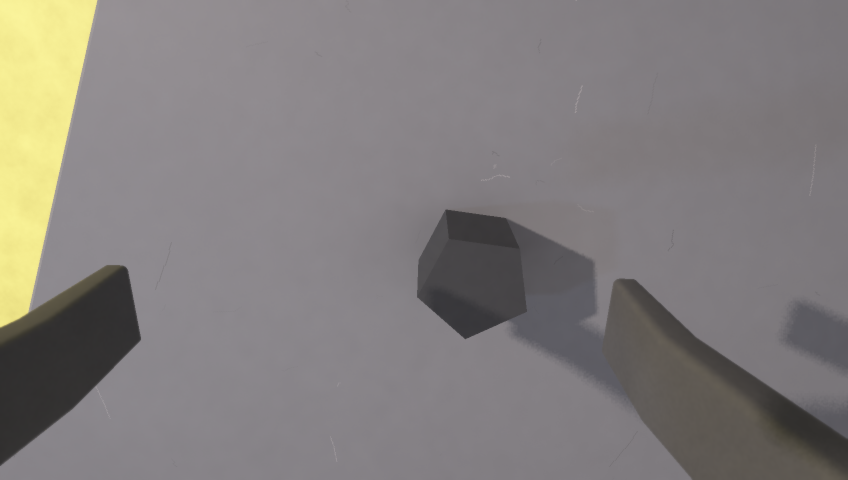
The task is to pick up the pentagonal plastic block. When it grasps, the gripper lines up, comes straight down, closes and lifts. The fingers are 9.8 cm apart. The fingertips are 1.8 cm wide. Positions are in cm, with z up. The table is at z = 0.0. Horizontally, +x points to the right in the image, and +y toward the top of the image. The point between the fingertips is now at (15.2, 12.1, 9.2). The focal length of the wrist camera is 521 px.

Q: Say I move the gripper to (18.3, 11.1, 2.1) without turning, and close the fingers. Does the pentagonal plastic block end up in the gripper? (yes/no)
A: yes

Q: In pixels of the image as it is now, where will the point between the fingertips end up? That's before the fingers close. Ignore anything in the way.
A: (485, 237)
